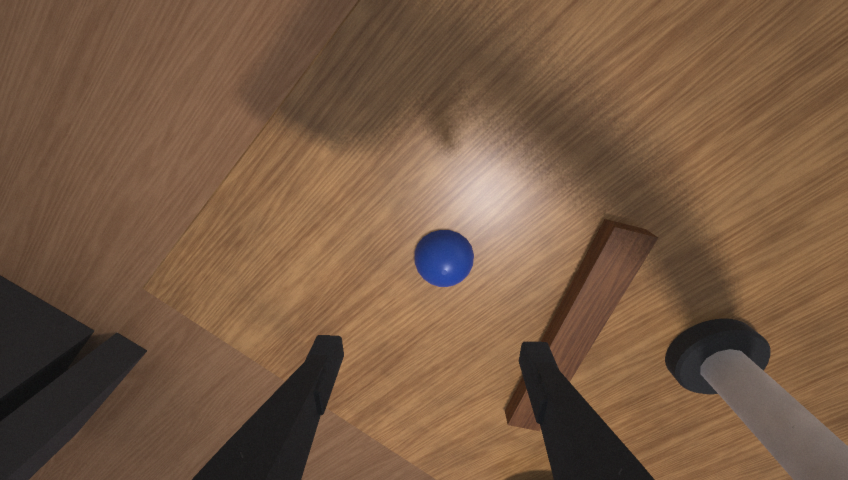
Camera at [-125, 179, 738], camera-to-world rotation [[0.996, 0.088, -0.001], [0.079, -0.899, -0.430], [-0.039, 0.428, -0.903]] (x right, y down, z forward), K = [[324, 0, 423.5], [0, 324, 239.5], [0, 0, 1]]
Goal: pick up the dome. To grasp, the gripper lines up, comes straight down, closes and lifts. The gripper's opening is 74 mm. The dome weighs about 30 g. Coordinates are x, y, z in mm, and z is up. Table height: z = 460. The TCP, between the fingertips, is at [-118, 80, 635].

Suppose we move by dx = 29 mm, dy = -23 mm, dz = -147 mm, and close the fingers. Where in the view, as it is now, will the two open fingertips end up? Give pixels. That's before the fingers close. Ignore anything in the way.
[422, 245] and [509, 247]

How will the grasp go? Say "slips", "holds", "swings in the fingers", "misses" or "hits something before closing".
misses

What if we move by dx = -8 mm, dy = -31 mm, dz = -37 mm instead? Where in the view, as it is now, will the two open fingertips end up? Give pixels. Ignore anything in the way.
[348, 339] and [479, 343]

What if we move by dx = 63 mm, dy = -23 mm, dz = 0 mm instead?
[483, 396] and [650, 402]
